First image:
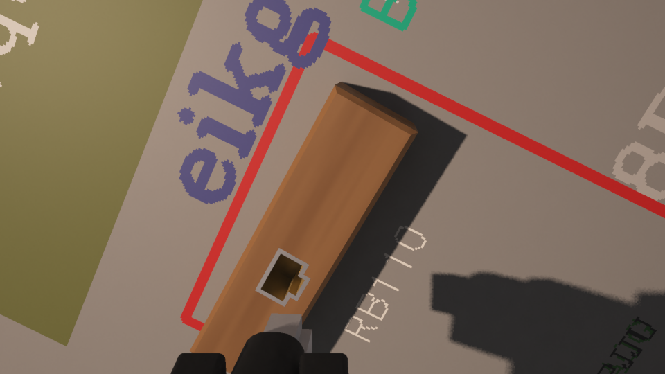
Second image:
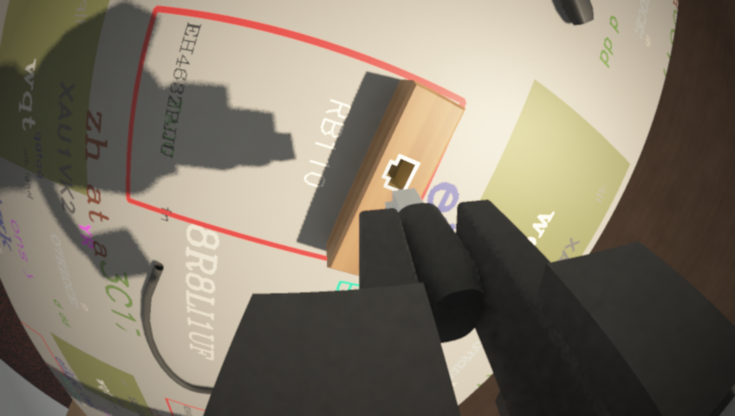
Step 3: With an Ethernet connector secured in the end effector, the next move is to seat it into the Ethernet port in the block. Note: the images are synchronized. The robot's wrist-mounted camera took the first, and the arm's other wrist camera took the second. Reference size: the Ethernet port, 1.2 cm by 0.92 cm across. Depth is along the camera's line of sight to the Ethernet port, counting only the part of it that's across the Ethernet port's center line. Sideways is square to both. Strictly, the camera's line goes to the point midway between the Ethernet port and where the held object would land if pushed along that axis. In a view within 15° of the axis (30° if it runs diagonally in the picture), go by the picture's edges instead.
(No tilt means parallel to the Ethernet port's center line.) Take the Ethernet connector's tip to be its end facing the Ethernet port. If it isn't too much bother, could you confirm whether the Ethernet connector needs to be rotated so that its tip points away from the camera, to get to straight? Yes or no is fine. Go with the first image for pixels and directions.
No

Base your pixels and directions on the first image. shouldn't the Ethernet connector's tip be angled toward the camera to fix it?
yes

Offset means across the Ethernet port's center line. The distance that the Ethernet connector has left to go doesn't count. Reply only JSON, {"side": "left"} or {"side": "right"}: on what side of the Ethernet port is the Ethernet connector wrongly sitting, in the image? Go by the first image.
{"side": "right"}

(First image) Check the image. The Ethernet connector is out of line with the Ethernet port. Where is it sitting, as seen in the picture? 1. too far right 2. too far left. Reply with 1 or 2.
1

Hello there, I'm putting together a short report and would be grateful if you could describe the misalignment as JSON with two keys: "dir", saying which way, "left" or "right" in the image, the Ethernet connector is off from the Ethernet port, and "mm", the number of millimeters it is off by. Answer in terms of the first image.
{"dir": "right", "mm": 6.6}

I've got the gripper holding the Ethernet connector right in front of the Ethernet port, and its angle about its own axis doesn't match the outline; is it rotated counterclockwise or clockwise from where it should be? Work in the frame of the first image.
It's rotated 29° counterclockwise from where it should be.
